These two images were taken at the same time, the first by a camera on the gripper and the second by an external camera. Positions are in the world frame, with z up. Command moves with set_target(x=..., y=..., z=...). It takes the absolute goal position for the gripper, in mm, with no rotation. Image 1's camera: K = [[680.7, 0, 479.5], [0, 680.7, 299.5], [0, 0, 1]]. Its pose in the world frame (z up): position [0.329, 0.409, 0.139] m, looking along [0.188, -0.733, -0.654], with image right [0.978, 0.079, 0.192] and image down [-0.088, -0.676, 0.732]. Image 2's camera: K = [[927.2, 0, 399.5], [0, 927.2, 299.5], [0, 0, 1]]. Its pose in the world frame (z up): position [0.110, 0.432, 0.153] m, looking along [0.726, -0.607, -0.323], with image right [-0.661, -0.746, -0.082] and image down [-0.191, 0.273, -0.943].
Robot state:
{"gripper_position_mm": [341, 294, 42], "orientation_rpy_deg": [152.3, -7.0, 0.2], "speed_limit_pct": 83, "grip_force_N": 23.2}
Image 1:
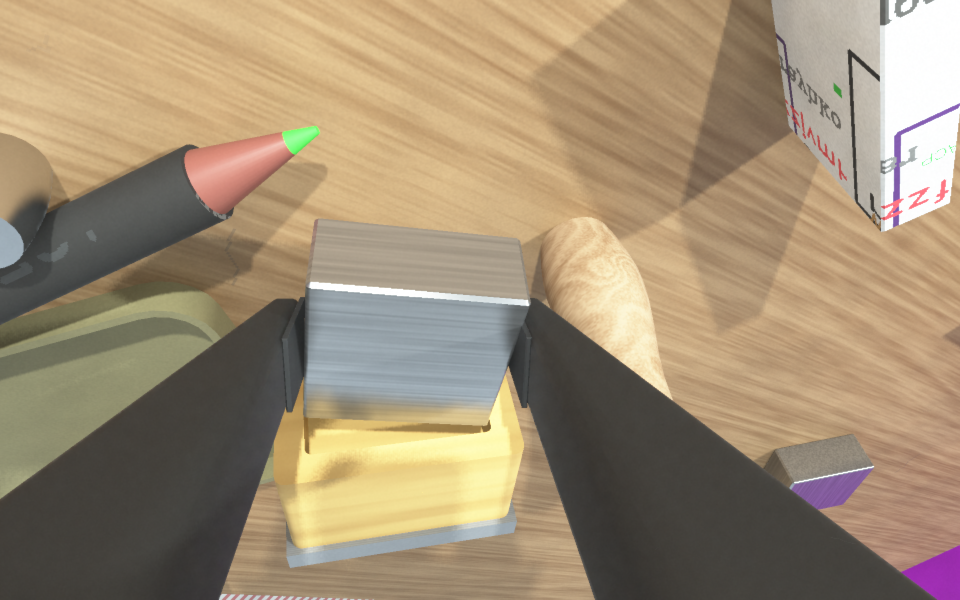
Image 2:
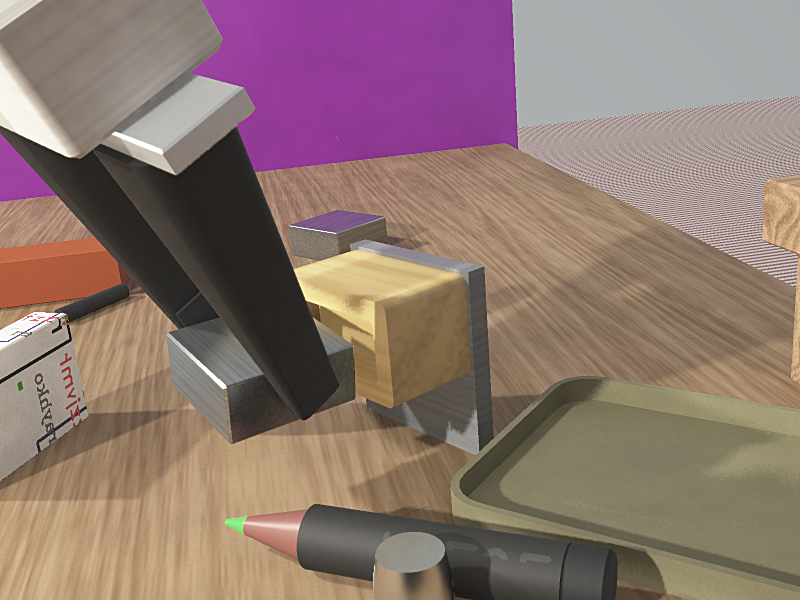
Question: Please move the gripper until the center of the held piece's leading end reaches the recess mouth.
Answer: set_target(x=340, y=290, z=44)
